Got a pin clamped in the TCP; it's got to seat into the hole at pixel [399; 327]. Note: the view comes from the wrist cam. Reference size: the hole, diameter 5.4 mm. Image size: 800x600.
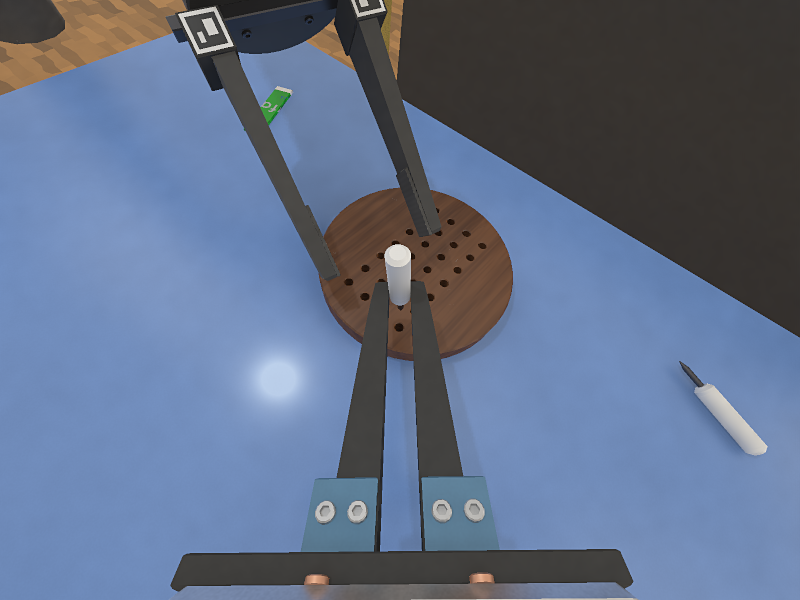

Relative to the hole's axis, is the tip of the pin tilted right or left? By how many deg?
right, 6 deg
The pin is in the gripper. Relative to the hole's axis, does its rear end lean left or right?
left
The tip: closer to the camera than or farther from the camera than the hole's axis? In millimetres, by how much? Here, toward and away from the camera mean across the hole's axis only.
farther, 6.0 mm
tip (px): [400, 310]
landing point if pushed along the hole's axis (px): [399, 317]
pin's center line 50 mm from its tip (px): [398, 266]
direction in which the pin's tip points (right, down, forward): [0.02, 0.41, 0.91]
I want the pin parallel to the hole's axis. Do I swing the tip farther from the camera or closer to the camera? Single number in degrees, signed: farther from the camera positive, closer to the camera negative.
-4
